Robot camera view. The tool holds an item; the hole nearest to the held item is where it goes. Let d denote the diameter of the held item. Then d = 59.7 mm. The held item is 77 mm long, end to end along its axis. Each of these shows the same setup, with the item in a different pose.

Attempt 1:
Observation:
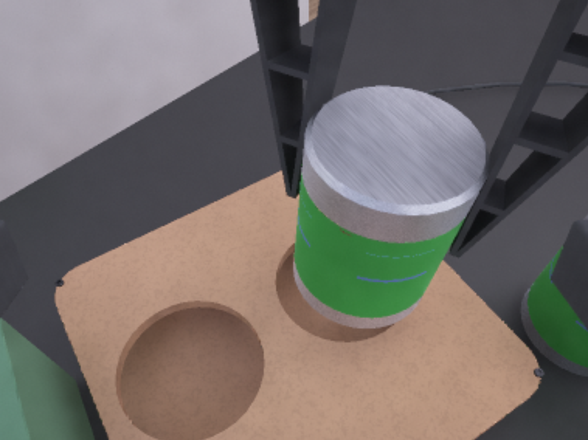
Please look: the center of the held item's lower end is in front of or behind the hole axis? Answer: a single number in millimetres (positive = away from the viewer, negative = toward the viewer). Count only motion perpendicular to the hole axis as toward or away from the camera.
-3
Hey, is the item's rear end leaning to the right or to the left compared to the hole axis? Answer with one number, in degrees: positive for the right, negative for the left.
4
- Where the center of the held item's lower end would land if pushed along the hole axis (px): [355, 286]

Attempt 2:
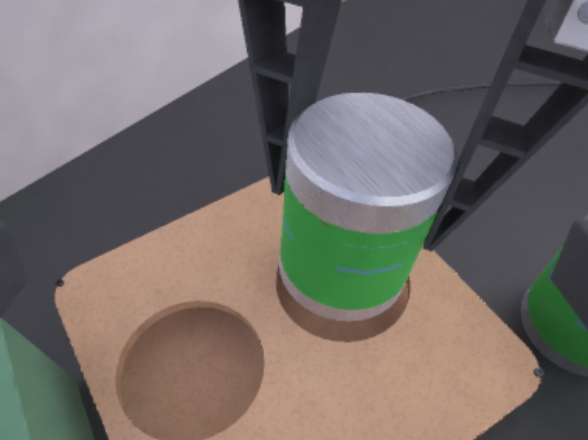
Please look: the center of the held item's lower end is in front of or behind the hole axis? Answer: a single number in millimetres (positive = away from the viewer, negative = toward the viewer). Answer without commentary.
3
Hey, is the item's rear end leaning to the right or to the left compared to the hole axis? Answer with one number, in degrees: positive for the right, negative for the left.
4
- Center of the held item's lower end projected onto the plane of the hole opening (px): [340, 274]

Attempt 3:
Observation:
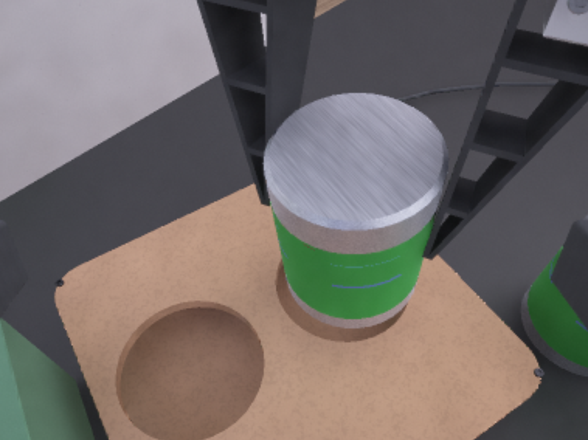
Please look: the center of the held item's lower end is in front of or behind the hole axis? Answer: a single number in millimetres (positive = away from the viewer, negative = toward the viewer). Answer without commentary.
-1
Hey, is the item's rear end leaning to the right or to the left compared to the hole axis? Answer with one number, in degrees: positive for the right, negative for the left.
-4
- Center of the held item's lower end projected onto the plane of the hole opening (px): [348, 282]

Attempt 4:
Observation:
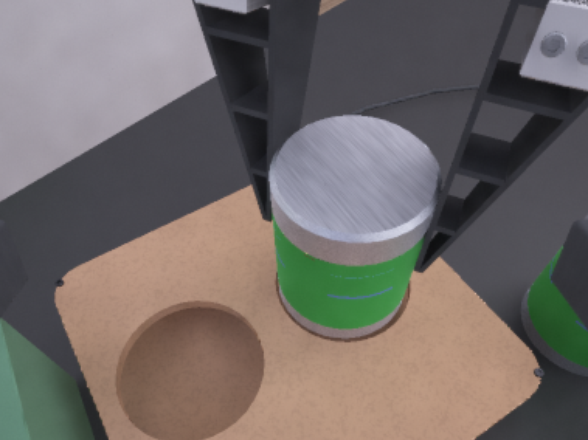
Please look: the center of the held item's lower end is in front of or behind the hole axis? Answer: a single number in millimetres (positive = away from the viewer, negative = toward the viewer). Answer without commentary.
-2
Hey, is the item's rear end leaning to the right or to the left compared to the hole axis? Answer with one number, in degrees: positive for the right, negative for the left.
0
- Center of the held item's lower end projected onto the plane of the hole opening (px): [340, 283]

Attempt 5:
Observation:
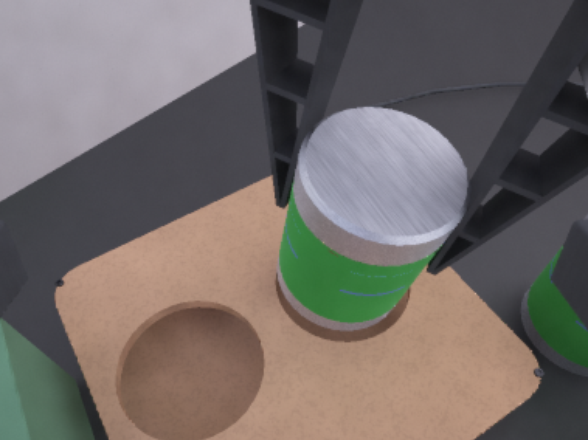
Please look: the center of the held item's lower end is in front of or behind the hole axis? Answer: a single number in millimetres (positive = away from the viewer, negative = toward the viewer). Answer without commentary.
1
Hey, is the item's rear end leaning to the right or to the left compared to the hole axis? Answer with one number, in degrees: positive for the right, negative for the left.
9
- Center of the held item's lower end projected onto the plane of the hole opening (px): [338, 278]

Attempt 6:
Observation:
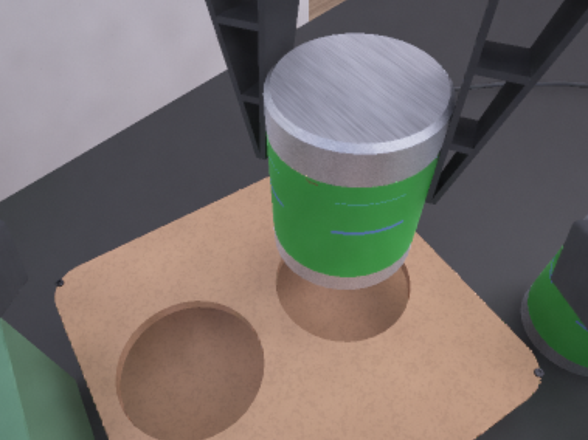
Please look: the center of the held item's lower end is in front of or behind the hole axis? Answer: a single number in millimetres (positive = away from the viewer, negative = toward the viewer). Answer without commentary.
7
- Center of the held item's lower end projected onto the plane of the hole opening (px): [338, 267]
